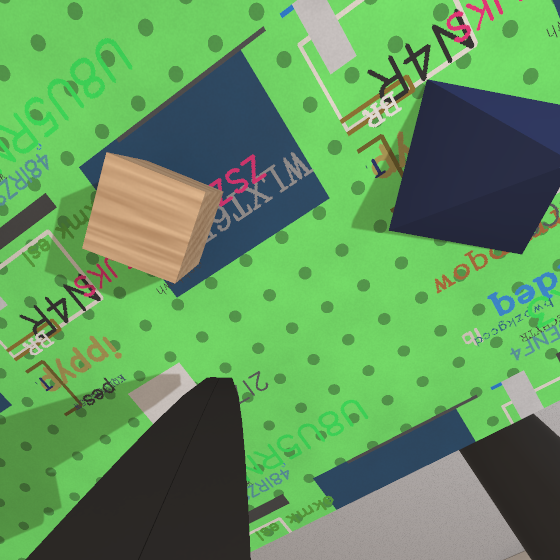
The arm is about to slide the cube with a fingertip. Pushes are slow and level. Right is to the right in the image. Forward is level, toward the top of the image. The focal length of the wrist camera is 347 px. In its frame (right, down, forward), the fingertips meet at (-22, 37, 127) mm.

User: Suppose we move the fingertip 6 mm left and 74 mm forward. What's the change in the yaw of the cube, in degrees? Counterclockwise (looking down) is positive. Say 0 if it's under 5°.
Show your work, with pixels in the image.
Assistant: The push goes from (220, 381) to (191, 168).
In the image, it goes mostly up.
The center of mass is at (159, 217). Projected to the push's height, it's at (151, 218).
The push's line passes right of the center of mass.
Pushing up, right of the center of mass, turns it counterclockwise.
Answer: 22

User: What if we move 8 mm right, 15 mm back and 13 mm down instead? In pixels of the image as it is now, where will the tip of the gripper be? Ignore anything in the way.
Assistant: (246, 398)

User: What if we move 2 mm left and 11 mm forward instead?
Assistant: (213, 355)

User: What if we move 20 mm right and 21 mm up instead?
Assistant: (273, 419)

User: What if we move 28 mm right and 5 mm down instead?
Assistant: (297, 375)

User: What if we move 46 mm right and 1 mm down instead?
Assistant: (347, 382)
